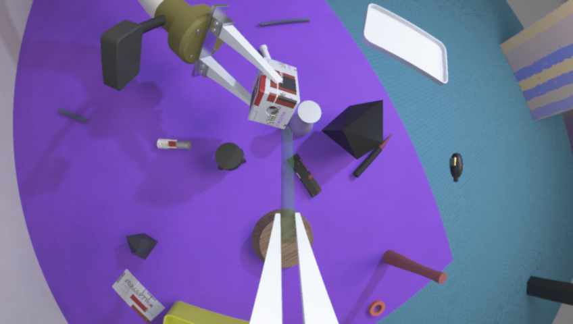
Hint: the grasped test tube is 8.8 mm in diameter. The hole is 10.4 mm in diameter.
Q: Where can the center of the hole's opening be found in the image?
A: [272, 111]

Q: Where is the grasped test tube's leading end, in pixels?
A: [287, 127]

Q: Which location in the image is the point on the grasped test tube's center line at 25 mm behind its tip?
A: [287, 149]

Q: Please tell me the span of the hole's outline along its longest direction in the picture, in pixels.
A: 11

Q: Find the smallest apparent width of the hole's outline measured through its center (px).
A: 9

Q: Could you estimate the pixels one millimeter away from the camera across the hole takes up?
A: 0.8

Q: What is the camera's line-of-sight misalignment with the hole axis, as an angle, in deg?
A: 40

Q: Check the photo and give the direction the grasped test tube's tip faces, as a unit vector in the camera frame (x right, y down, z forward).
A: [-0.01, -0.77, 0.64]

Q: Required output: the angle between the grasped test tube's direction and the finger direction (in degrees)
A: 24

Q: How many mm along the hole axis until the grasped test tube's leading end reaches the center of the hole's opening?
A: 25.8 mm

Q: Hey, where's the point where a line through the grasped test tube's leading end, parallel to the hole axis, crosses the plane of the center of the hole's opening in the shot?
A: [286, 107]

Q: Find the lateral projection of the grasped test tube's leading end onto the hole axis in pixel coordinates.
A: [271, 130]

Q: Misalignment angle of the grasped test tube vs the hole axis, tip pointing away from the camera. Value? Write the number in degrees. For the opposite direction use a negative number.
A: 2

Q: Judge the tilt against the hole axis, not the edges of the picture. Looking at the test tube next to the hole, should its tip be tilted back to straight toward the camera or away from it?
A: Its tip should be tilted back toward the camera.

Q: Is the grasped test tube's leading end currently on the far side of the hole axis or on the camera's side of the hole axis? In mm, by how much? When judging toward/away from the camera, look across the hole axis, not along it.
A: 3.9 mm to the camera's side
